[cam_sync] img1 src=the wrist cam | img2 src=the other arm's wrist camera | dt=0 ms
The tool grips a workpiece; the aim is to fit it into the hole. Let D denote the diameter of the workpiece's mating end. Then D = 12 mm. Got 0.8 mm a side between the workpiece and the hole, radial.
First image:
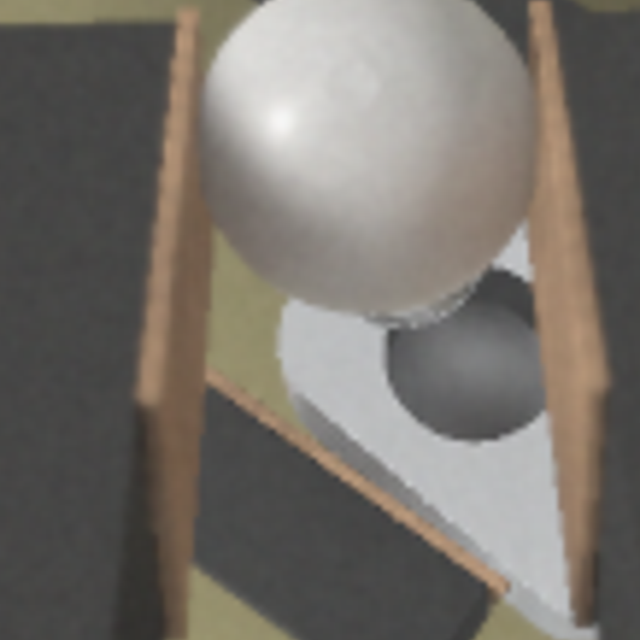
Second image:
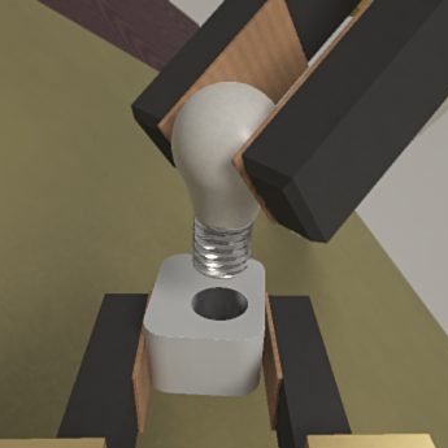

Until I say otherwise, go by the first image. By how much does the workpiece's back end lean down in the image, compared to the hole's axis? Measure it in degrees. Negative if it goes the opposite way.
0
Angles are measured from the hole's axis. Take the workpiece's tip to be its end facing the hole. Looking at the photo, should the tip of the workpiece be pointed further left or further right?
It should be pointed further left.
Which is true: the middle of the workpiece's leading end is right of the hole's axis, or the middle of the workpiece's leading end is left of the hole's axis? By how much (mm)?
left, 5.5 mm
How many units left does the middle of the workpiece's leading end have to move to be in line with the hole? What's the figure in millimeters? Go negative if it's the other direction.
-5.5
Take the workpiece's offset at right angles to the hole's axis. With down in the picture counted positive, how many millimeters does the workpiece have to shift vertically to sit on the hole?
4.1 mm
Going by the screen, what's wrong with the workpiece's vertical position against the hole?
It's high
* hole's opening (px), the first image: [474, 351]
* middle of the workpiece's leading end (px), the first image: [402, 247]
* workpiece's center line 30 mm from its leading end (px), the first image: [360, 114]
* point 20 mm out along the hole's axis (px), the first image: [486, 290]
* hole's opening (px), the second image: [219, 303]
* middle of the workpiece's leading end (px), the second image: [220, 263]
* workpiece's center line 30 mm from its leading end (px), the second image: [232, 115]
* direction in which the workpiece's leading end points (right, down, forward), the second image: [-0.10, 0.75, 0.65]
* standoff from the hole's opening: 15.1 mm
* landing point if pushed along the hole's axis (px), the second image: [219, 321]
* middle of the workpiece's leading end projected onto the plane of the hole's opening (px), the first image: [401, 297]
